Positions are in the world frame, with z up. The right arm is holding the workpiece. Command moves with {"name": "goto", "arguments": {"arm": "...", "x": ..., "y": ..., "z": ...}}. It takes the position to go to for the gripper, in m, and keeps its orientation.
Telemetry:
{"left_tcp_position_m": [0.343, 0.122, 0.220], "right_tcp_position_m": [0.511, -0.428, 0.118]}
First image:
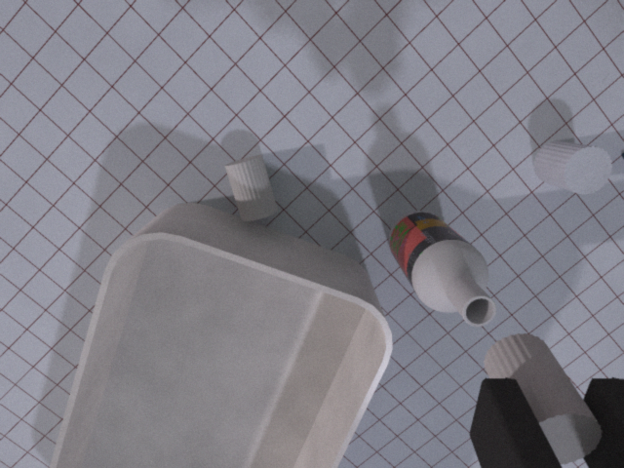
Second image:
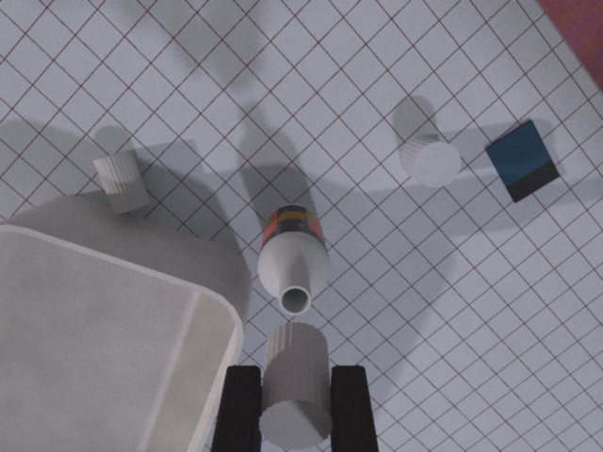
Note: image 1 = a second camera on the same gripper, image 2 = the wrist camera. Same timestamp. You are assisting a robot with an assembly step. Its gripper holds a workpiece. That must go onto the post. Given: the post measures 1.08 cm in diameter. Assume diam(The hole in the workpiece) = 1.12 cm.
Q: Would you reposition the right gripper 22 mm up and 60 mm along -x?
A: {"name": "goto", "arguments": {"arm": "right", "x": 0.451, "y": -0.428, "z": 0.140}}

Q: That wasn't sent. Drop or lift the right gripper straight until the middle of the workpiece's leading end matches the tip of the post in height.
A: {"name": "goto", "arguments": {"arm": "right", "x": 0.511, "y": -0.428, "z": 0.093}}
